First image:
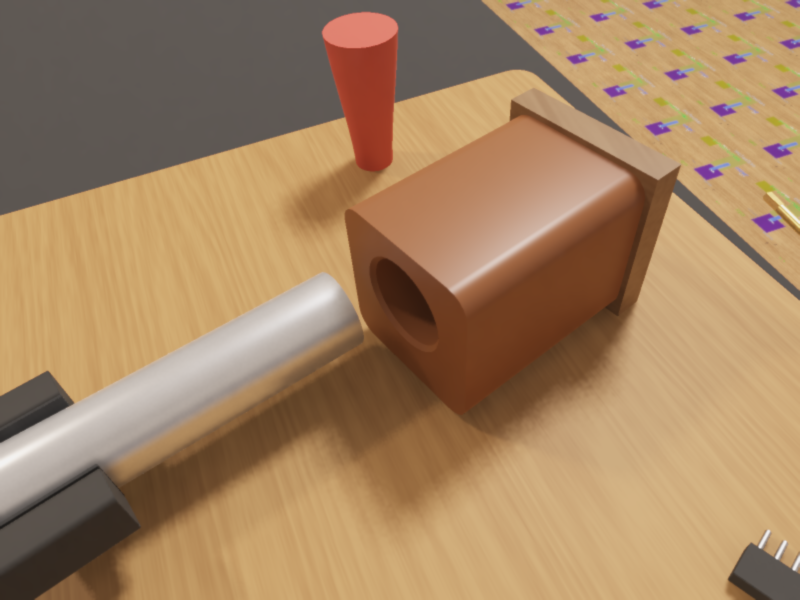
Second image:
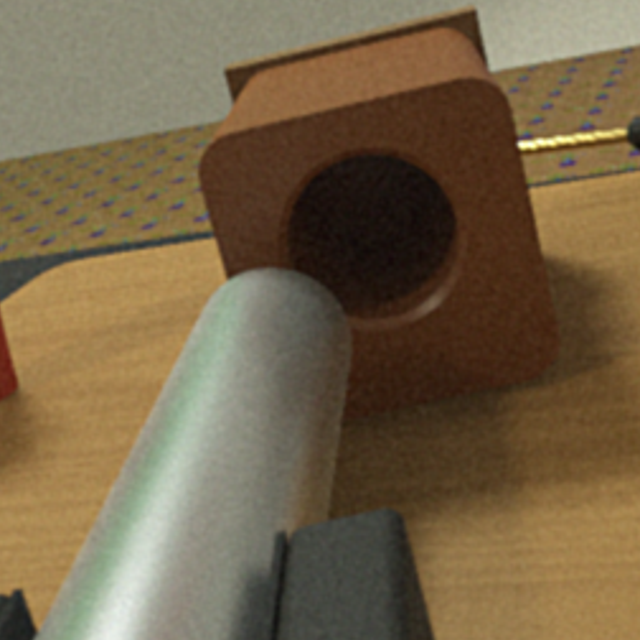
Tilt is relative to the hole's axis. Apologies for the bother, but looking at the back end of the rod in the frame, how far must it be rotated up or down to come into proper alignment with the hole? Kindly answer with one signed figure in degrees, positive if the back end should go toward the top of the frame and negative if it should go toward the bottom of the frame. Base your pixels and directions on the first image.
-2°
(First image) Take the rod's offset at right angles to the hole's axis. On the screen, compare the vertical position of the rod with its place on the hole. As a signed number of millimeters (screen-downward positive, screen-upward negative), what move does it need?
+10.7 mm
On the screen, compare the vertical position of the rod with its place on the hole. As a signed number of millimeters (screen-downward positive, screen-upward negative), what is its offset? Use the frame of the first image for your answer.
-10.7 mm
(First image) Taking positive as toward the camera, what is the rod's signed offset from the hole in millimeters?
-23.1 mm
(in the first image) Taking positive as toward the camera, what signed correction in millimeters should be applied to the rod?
+23.1 mm
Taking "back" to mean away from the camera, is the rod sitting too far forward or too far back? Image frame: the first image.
too far back
